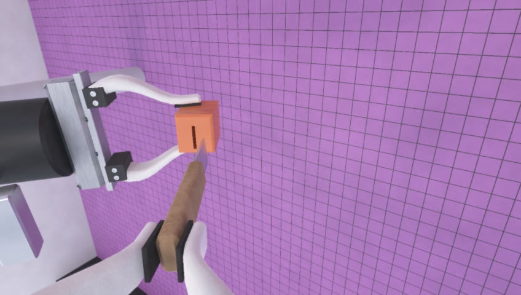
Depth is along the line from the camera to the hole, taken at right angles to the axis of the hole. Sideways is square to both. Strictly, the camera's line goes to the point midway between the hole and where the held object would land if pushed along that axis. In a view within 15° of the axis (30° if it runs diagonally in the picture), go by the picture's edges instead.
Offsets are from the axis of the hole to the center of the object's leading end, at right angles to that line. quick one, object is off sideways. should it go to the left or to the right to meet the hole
to the left
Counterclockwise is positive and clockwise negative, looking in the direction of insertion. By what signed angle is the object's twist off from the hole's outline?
+5.4°
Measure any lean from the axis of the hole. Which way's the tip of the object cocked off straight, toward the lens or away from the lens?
Away
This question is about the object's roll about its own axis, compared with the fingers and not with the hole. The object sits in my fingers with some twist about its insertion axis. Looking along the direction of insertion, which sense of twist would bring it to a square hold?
Clockwise
